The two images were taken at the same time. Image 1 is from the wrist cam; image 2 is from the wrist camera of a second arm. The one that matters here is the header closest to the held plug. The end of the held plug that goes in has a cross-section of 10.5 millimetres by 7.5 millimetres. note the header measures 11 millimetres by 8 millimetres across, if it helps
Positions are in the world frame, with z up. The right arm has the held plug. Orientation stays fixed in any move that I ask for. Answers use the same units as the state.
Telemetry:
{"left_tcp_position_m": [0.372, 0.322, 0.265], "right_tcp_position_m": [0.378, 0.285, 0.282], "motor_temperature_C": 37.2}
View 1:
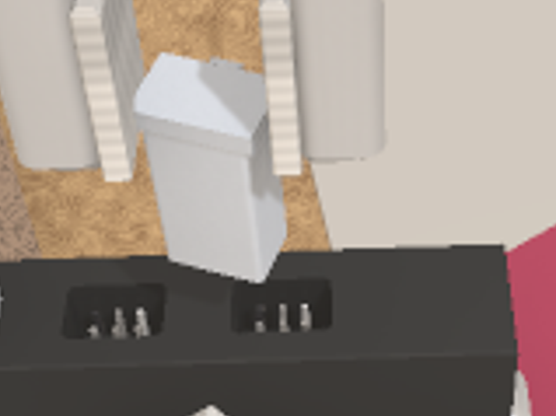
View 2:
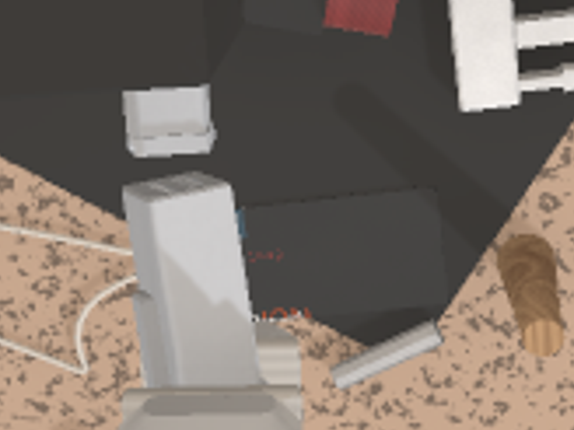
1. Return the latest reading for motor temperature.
37.2 C
